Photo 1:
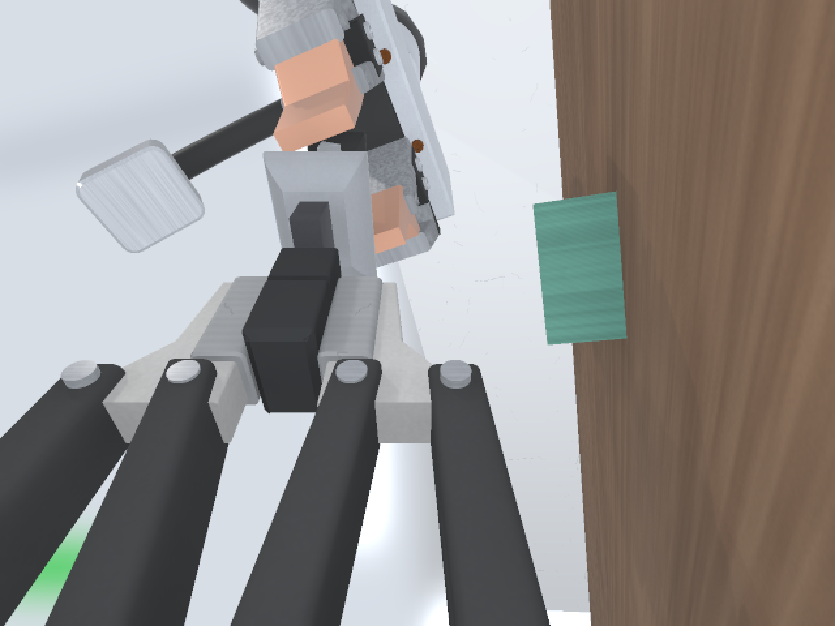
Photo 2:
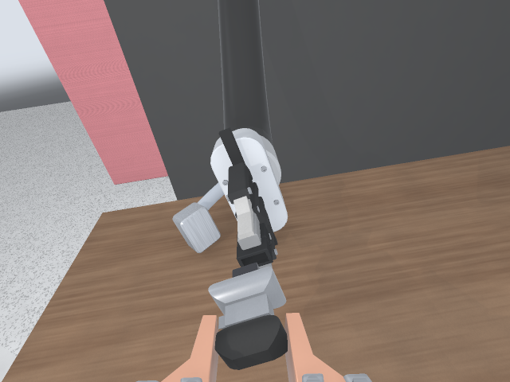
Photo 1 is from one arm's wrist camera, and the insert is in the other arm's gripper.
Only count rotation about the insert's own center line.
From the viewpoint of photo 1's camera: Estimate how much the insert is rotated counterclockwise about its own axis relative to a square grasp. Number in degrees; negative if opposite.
-19
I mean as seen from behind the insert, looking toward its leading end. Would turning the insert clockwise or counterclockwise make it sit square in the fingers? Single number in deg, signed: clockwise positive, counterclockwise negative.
19
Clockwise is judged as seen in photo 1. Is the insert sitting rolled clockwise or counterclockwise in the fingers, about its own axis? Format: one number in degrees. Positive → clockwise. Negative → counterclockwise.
19
